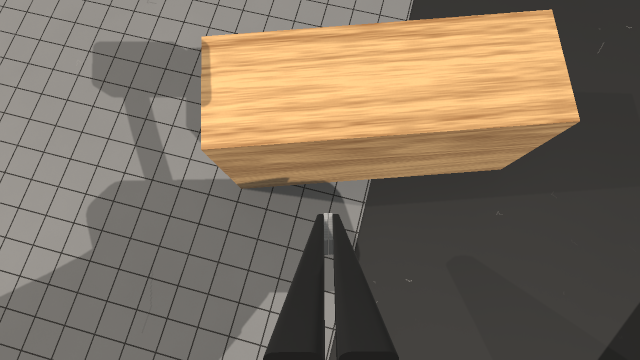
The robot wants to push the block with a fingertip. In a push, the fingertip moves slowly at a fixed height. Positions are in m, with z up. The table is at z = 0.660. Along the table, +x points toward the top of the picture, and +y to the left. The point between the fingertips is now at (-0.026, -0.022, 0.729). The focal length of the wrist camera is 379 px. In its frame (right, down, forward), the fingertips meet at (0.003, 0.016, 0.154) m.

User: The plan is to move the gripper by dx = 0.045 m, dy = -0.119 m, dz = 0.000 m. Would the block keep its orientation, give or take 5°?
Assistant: Yes.
